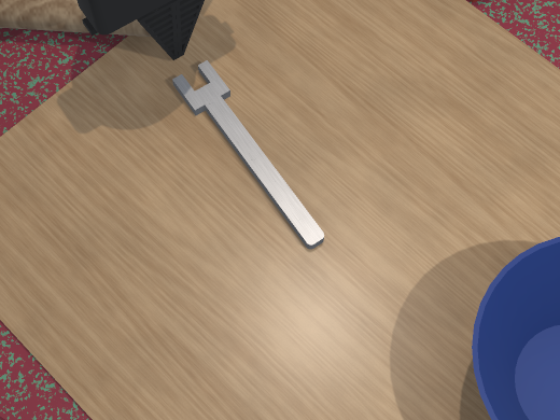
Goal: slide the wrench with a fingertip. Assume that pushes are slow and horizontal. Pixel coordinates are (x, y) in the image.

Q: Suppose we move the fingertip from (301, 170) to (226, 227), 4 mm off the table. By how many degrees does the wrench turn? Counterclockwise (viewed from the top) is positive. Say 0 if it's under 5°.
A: -34
